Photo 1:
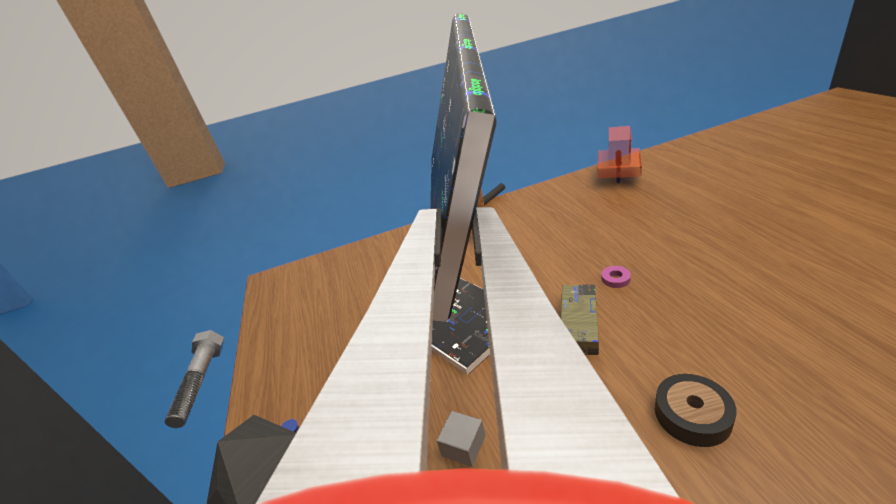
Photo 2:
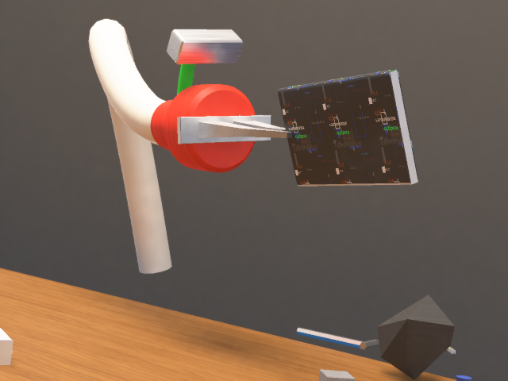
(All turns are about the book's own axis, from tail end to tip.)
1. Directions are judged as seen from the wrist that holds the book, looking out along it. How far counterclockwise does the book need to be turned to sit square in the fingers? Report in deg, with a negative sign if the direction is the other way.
11
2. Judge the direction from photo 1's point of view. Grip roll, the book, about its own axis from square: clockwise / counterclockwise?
Clockwise
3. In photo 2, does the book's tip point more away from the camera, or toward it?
Toward
